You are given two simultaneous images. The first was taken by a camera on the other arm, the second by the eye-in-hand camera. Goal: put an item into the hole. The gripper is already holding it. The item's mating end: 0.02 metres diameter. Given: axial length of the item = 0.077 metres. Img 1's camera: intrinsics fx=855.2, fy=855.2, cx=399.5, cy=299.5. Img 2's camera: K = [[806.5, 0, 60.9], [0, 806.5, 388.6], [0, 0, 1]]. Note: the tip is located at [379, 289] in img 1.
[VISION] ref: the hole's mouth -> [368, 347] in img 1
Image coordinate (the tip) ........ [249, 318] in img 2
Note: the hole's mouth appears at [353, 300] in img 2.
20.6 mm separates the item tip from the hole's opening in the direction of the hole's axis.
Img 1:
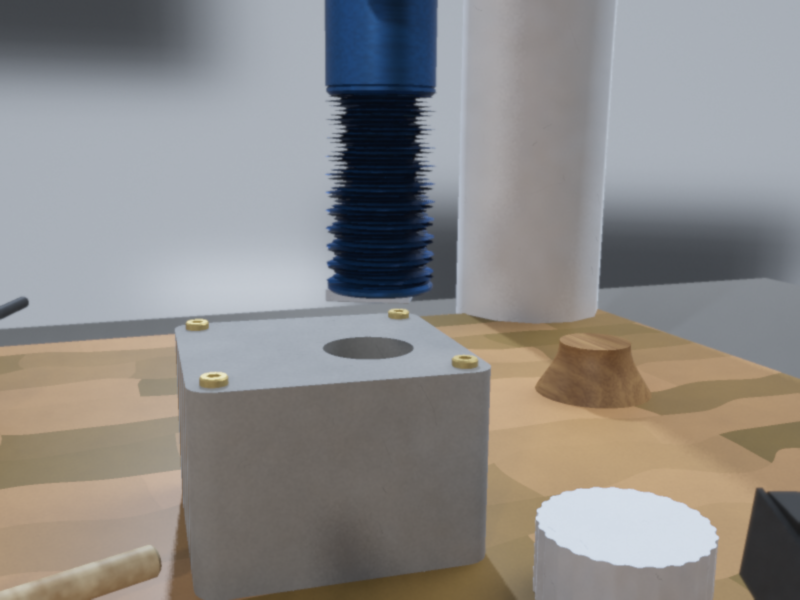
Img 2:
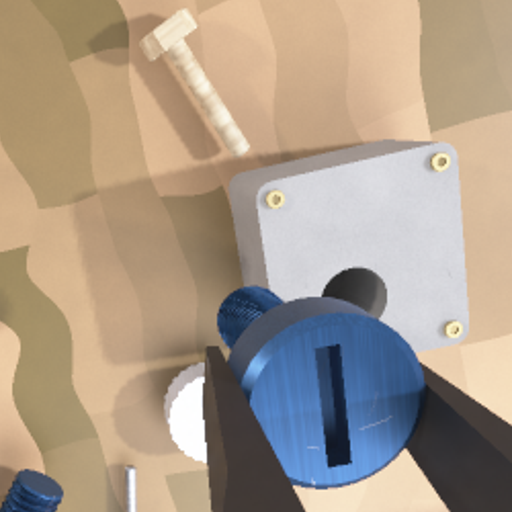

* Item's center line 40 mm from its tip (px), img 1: [381, 63]
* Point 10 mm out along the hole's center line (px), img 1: [368, 305]
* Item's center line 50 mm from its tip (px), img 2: [296, 367]
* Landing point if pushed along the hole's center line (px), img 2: [235, 303]
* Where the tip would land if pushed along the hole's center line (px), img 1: [379, 397]
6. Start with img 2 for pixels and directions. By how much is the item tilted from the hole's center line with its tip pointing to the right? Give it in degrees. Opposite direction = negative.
0
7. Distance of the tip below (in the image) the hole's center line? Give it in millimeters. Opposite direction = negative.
0.9
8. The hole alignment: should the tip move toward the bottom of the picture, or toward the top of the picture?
Up
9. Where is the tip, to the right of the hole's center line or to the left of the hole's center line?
Left
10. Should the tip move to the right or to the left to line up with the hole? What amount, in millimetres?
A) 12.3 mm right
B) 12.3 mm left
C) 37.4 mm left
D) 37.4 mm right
D
